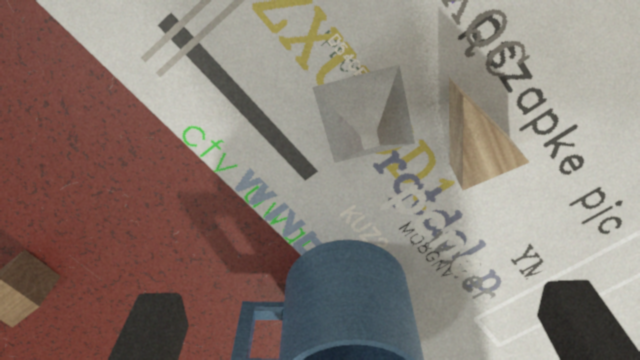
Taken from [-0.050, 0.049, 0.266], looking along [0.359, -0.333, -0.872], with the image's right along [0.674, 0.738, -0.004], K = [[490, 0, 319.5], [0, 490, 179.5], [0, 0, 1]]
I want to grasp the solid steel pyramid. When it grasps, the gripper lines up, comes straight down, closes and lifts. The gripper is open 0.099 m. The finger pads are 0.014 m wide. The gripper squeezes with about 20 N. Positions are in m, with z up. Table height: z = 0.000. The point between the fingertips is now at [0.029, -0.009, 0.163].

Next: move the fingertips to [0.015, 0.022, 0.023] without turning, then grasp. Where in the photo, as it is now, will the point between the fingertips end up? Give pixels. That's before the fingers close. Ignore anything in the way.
[370, 58]

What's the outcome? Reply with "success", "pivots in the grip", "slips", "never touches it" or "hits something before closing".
never touches it
